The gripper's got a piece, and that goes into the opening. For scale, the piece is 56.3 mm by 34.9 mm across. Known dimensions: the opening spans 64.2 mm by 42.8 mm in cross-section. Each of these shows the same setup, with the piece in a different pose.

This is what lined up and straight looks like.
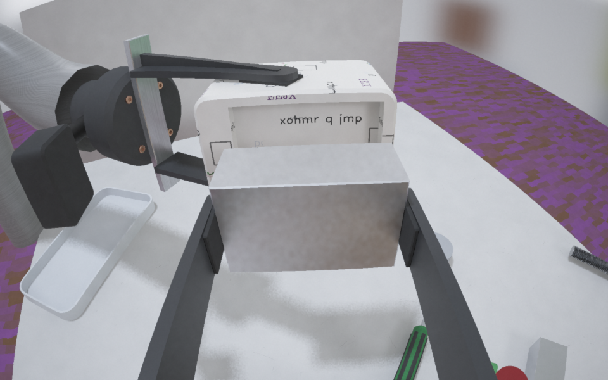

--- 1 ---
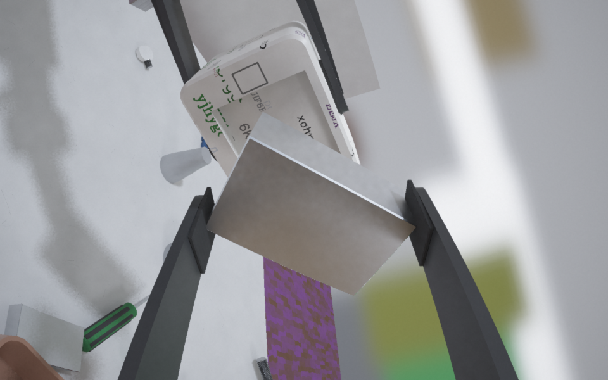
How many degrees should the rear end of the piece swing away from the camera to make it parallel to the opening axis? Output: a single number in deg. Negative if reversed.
+6

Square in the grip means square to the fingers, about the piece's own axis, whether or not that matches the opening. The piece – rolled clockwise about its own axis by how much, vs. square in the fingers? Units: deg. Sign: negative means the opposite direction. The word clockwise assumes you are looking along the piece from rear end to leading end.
+32

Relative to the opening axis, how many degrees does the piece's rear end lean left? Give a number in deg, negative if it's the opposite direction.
+3

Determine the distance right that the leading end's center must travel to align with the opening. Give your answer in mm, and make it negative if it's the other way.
-9.2
